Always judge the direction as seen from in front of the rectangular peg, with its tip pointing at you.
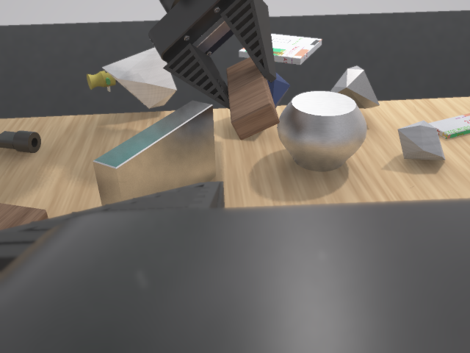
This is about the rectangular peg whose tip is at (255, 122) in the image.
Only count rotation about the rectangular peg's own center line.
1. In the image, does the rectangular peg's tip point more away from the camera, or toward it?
Toward
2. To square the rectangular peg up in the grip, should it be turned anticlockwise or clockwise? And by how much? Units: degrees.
15° anticlockwise
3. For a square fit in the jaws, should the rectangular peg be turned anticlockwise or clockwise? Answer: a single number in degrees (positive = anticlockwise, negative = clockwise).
15
